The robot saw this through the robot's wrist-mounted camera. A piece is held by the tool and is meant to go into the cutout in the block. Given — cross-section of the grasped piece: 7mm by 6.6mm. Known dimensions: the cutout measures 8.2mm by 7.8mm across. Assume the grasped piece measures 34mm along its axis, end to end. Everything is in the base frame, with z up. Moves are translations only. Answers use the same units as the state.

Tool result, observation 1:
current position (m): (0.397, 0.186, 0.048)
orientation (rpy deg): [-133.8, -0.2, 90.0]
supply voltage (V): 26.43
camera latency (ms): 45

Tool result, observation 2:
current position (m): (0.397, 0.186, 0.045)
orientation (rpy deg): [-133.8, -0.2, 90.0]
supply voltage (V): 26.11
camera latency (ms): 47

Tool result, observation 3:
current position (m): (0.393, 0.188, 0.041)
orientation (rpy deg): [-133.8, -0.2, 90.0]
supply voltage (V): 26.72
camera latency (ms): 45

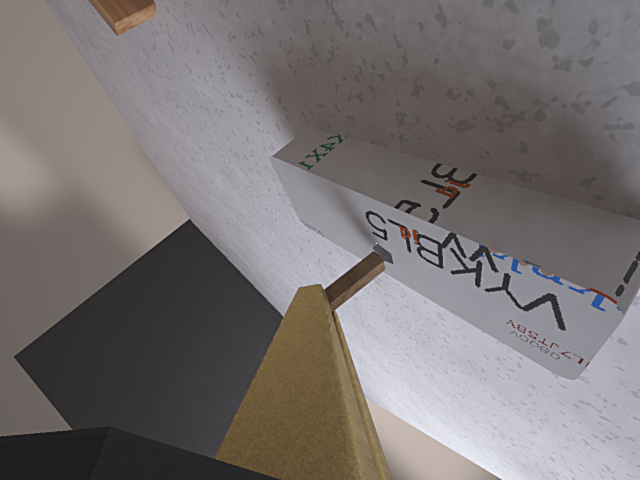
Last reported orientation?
[-133.8, -0.2, 90.0]

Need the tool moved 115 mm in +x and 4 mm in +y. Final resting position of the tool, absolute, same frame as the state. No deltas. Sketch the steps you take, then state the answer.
Now at (0.393, 0.188, 0.041)
Move by (0.115, 0.004, 0.000)
x: 0.393 + 0.115 = 0.508
y: 0.188 + 0.004 = 0.192
z: 0.041 + 0.000 = 0.041
=> (0.508, 0.192, 0.041)
